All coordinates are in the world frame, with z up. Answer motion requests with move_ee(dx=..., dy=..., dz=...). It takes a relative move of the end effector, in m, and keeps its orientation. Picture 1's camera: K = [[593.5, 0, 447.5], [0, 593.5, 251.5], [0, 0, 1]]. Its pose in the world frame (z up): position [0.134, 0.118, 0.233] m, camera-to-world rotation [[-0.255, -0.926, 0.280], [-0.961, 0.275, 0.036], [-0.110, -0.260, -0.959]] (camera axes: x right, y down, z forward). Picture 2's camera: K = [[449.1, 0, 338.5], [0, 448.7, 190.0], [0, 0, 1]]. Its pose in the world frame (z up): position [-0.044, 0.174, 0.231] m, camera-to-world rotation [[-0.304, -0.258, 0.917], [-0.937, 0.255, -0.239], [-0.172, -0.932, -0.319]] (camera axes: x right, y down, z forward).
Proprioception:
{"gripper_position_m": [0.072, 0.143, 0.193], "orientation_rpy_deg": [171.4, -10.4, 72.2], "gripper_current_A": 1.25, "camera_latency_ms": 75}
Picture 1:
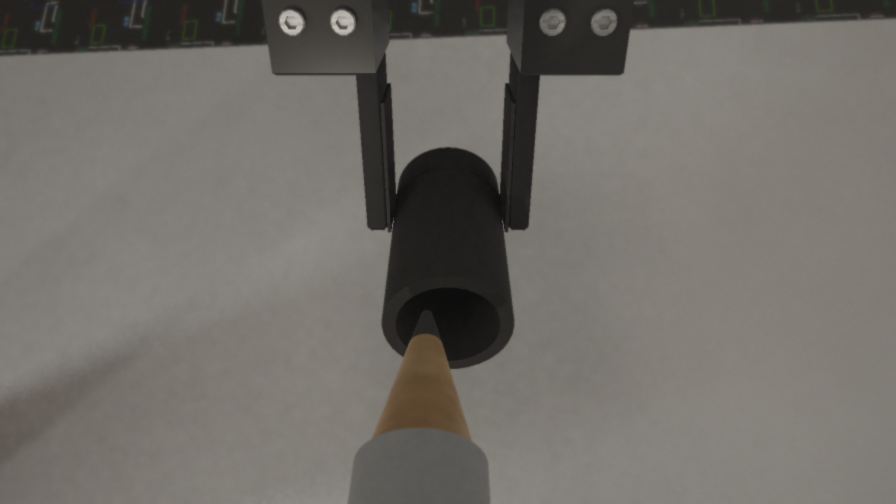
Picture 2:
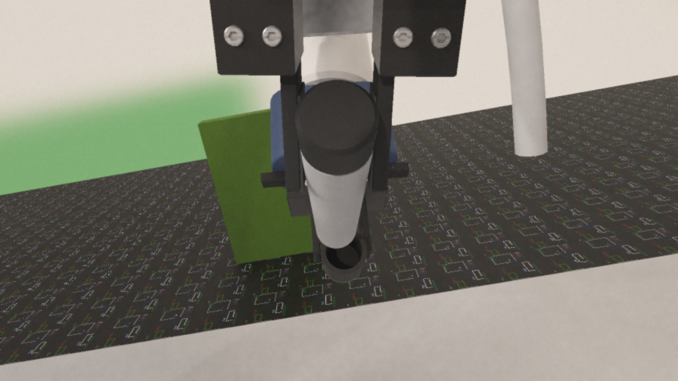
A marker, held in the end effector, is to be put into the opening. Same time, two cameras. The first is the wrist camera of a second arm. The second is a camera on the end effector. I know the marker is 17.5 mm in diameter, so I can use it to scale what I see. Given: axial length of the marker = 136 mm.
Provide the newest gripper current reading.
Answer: 1.25 A
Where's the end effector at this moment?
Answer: [0.072, 0.143, 0.193]
